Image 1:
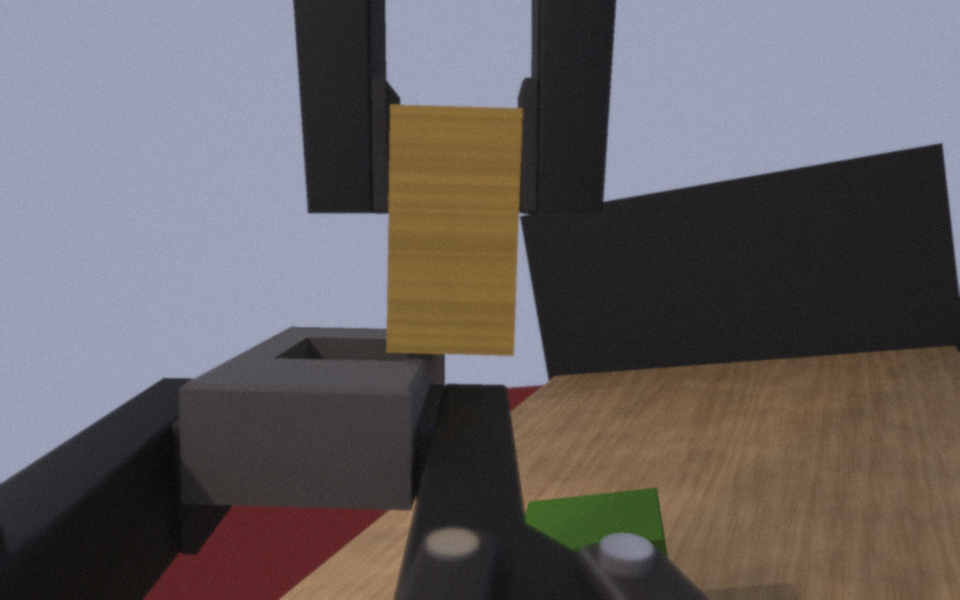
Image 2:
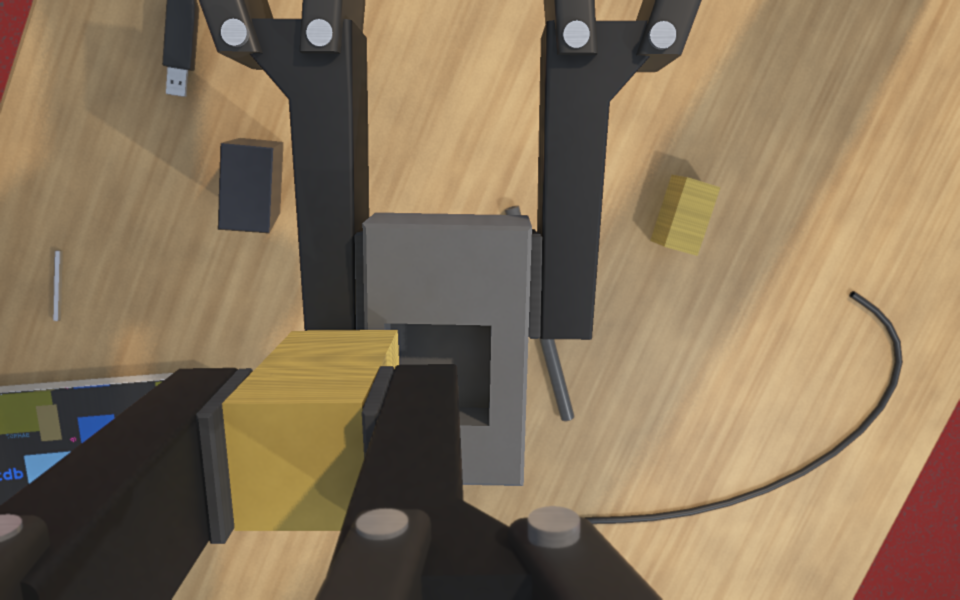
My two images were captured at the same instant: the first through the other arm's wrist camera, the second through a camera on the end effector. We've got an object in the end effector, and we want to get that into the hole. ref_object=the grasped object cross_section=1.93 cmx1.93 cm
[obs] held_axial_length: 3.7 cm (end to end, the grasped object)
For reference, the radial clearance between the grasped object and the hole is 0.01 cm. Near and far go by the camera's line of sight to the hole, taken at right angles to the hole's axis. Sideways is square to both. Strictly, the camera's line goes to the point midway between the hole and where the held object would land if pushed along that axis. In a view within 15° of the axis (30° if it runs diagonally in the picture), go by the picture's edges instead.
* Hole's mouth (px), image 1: (350, 348)
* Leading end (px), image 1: (452, 343)
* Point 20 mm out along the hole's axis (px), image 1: (350, 224)
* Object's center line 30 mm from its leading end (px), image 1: (457, 156)
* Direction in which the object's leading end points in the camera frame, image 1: [-0.03, 0.99, 0.12]
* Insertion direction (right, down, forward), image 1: [-0.01, 0.99, 0.12]
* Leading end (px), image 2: (347, 380)
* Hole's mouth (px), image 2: (437, 375)
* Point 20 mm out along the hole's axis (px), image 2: (428, 416)
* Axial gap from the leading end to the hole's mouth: 1.0 mm
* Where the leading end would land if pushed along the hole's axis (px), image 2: (348, 379)
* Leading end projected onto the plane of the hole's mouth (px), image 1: (452, 349)

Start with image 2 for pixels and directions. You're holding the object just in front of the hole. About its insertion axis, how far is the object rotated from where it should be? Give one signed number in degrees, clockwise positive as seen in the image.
-2°

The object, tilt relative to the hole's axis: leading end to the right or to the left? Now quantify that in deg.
Right, 1°

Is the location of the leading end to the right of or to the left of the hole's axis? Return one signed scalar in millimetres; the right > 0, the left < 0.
-15.1

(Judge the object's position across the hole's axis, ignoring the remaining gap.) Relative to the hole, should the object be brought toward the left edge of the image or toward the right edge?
It should be brought toward the right edge.

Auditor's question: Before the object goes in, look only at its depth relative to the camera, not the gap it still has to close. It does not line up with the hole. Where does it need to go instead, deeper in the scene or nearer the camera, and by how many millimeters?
Nearer the camera, 6.6 mm

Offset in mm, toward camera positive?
-6.6 mm
